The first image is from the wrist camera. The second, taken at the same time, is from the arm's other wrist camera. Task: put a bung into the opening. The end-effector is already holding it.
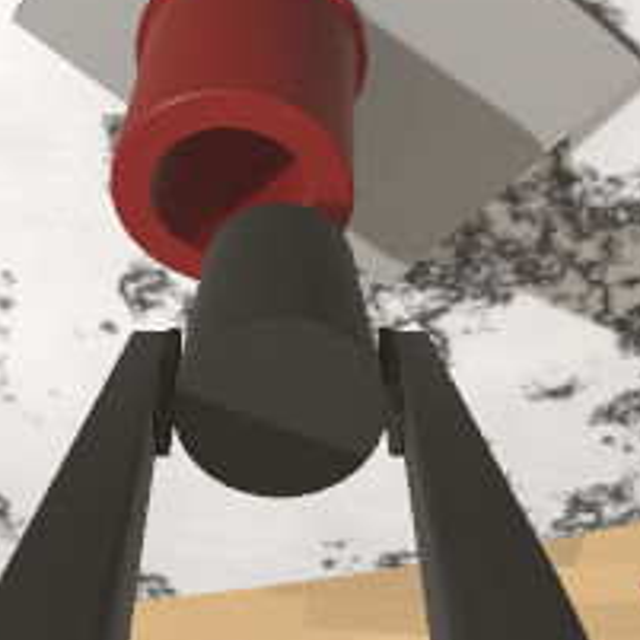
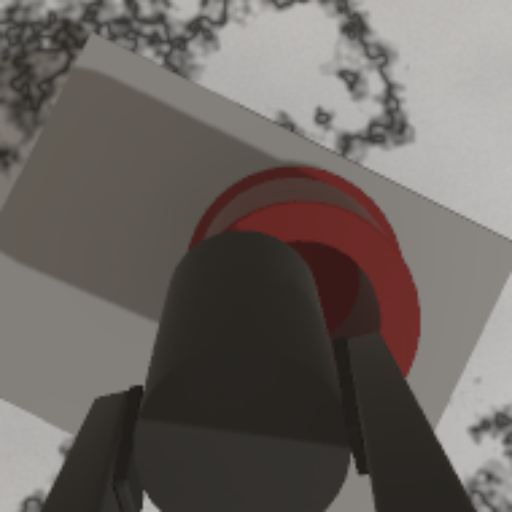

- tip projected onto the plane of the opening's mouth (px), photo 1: (283, 232)
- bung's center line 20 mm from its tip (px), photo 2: (242, 372)
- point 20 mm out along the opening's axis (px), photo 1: (217, 287)
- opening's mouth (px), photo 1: (230, 195)
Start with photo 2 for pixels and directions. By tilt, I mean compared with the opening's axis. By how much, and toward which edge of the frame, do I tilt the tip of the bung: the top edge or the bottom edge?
15° toward the bottom edge
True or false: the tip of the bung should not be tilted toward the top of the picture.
True
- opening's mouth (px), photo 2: (302, 319)
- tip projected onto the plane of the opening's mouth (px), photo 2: (242, 289)
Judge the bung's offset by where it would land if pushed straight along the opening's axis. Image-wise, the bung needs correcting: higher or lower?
Lower
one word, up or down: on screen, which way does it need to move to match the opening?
down
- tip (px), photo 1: (279, 271)
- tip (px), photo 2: (242, 300)
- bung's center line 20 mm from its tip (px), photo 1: (279, 340)
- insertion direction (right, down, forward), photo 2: [0.01, 0.06, 1.00]
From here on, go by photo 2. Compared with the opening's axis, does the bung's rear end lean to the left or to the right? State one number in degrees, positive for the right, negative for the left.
1
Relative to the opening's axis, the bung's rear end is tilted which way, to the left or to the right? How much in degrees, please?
1° right
